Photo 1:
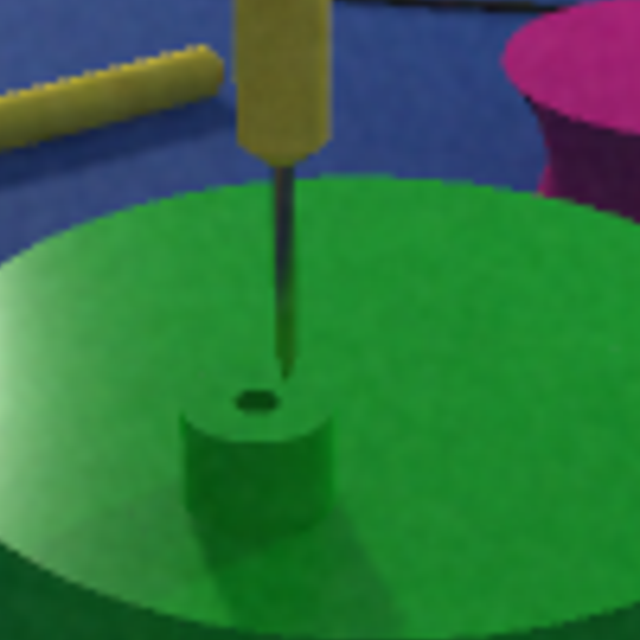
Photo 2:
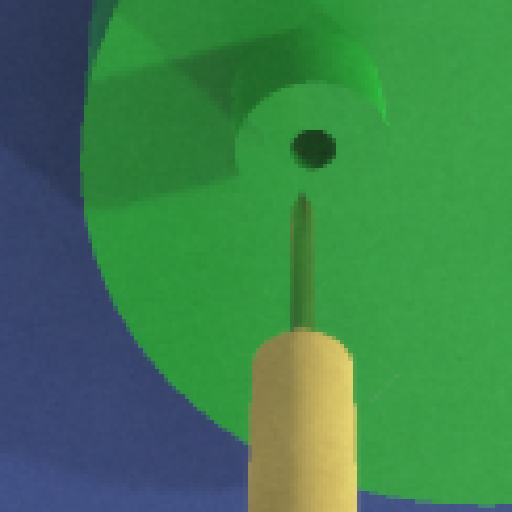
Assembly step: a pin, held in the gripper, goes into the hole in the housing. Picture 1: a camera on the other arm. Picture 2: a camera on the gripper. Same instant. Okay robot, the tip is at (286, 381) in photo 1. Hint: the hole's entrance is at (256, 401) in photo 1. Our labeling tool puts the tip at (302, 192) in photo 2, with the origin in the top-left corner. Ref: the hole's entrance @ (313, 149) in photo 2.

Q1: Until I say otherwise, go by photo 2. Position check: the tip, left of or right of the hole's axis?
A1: Left
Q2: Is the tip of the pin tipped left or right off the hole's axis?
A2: Right
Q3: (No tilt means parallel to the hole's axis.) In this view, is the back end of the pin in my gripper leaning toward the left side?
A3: Yes
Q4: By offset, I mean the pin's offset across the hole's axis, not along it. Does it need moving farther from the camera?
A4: No.
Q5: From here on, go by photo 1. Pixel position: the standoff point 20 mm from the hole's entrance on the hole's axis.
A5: (253, 219)
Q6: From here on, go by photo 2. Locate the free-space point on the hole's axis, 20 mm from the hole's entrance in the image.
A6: (328, 270)
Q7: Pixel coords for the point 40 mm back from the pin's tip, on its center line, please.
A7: (302, 472)
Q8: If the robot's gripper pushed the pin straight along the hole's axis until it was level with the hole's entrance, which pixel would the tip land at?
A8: (300, 175)
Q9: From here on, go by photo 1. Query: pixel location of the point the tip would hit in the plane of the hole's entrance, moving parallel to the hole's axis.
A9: (287, 408)
